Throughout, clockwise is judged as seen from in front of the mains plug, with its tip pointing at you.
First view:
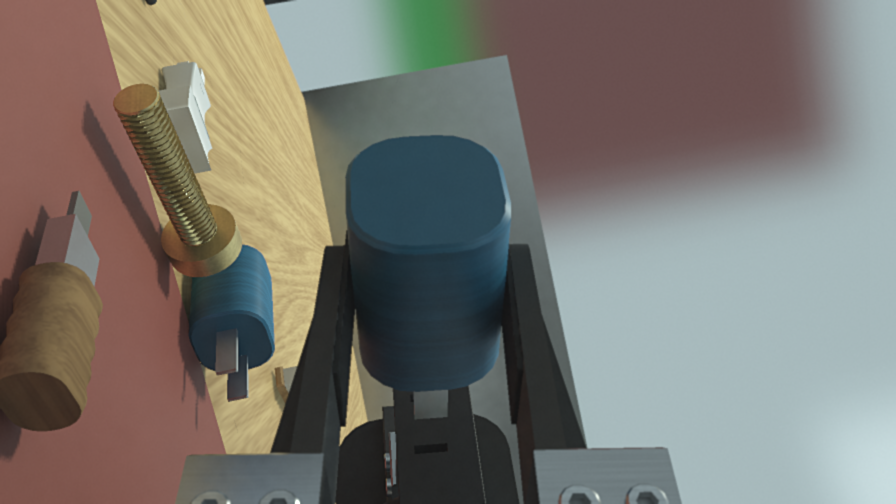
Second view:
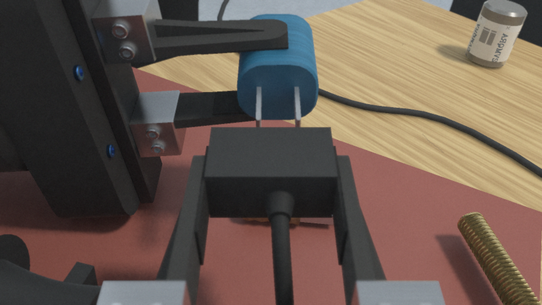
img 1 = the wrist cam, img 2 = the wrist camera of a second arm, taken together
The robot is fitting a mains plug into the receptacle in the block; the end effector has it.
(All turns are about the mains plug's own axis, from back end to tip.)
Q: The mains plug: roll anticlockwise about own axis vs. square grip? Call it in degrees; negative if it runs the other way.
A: -4
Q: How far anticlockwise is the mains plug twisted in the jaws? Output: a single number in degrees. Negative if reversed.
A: -4
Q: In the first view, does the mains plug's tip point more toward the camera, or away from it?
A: away
